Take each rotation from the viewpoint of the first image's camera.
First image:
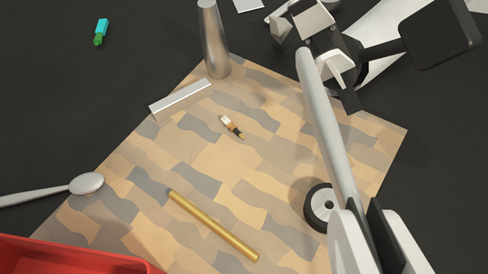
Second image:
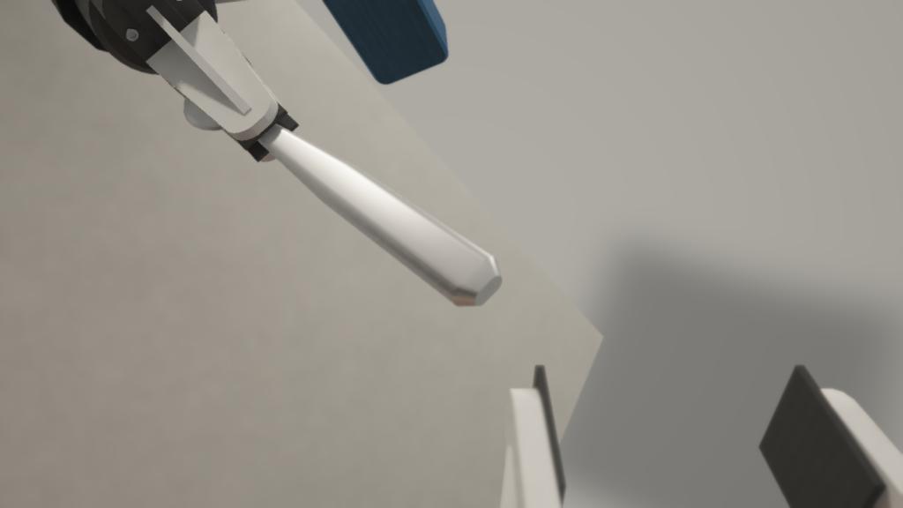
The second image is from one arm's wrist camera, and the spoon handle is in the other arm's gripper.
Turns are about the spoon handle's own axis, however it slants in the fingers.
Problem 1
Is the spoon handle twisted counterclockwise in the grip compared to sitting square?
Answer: Yes
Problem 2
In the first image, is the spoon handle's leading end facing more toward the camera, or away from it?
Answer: Away
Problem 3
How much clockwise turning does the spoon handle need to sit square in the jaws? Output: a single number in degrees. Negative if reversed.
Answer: 6.6
